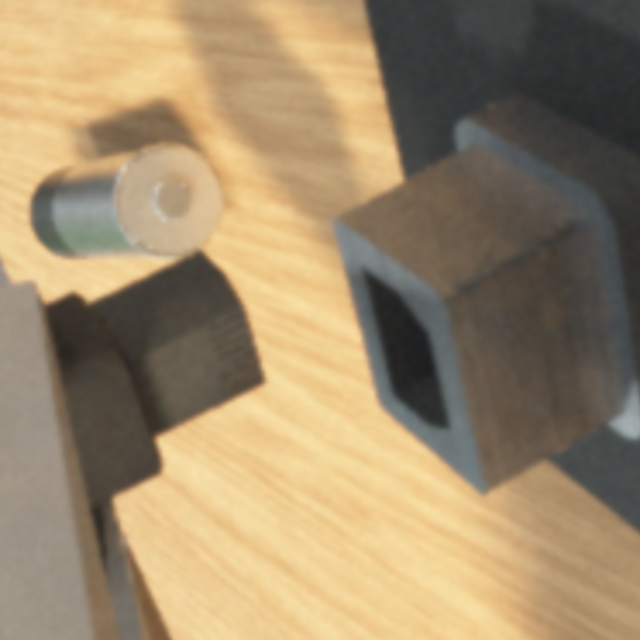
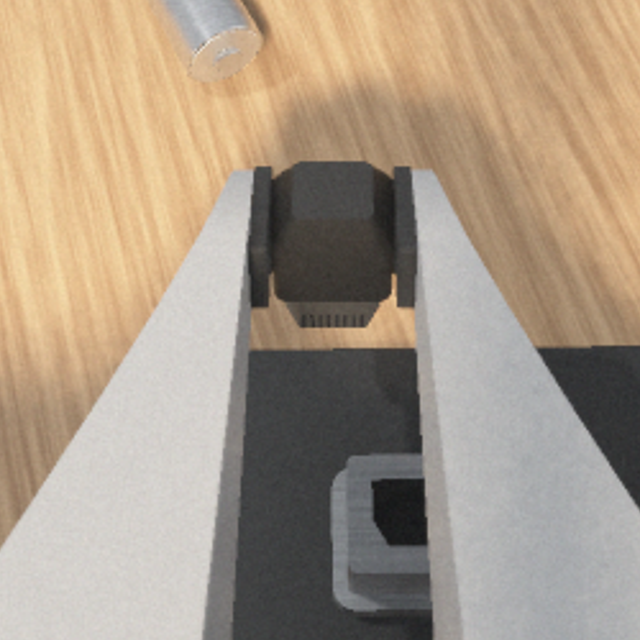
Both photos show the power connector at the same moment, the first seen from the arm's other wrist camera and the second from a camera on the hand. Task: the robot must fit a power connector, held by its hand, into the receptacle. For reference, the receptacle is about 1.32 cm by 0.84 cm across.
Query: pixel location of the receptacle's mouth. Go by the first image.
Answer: (408, 356)
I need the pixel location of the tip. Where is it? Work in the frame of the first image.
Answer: (238, 323)
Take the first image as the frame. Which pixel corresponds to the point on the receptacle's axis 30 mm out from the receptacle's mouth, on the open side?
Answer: (63, 548)
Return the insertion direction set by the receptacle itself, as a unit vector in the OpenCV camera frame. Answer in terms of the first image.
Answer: [0.87, -0.45, 0.20]
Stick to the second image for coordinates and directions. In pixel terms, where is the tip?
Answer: (332, 301)
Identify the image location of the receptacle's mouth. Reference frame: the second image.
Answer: (424, 512)
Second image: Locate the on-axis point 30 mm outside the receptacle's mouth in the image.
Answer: (441, 442)
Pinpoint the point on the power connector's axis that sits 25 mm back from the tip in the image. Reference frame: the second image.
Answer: (332, 208)
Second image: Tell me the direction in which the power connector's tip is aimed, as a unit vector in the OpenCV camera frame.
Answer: [0.00, 0.60, 0.80]
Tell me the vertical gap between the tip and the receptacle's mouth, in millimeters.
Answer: 2 mm
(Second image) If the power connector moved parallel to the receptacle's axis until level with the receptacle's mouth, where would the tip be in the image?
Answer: (332, 307)
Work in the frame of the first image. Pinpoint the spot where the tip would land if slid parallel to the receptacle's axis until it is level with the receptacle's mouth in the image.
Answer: (256, 313)
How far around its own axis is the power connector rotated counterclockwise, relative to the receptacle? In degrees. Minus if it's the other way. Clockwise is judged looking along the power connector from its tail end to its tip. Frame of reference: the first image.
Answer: -1
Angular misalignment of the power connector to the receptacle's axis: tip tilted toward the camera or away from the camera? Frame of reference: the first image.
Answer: toward
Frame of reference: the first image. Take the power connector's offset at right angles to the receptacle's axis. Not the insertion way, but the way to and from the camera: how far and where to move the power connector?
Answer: 29 mm closer to the camera
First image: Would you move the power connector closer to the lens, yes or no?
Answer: Yes
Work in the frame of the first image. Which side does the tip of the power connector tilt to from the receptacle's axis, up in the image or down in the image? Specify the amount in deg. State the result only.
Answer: down, 3°
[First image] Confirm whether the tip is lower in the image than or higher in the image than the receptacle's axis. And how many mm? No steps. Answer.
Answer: higher, 9 mm
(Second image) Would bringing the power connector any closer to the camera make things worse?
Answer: No
